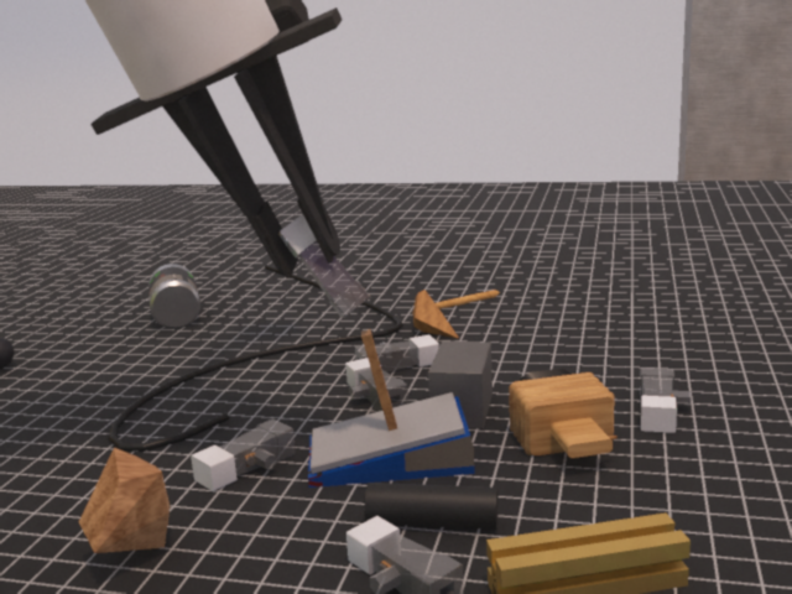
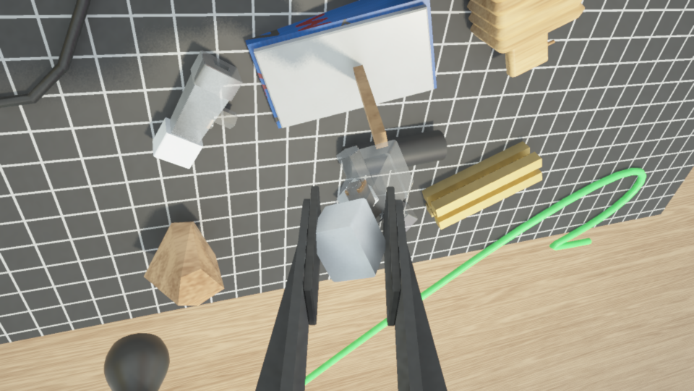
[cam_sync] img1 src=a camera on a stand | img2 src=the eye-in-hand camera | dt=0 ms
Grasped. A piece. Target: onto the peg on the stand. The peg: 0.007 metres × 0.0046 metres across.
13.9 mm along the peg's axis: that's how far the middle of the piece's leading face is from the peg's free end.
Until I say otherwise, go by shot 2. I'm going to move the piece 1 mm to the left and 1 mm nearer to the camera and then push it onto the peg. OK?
Not yet. That move goes the wrong way. Tilt the piece's tail end 22 degrees to the right and 17 degrees further from the camera, pivoting on its leading end. Roll it 15 degrees clockwise, as seen from its tail end. Shift the piece 1 mm to the right and 1 mm nearer to the camera. Then guide it straight on.
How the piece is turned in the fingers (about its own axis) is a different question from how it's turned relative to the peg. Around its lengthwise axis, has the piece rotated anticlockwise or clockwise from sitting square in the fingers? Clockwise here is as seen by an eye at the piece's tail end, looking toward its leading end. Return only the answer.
Anticlockwise
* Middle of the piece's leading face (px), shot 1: (356, 307)
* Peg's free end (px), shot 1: (365, 332)
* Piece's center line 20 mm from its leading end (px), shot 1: (330, 274)
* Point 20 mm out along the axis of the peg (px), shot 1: (355, 294)
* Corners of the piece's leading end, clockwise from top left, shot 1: (341, 318), (366, 298), (371, 296), (345, 317)
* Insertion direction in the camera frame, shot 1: [0.25, 0.92, 0.32]
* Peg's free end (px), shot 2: (380, 140)
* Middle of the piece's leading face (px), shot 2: (385, 166)
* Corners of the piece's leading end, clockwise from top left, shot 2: (356, 149), (396, 138), (414, 182), (376, 191)
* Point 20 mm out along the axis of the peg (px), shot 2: (392, 174)
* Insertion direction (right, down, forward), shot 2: [-0.14, -0.68, 0.72]
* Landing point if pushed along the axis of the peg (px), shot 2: (378, 142)
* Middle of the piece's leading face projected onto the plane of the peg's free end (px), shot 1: (363, 334)
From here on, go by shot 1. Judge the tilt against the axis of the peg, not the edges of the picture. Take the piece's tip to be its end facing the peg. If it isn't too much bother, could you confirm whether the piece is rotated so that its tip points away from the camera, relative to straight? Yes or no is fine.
No
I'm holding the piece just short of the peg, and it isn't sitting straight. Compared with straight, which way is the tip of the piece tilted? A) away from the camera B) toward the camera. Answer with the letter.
B
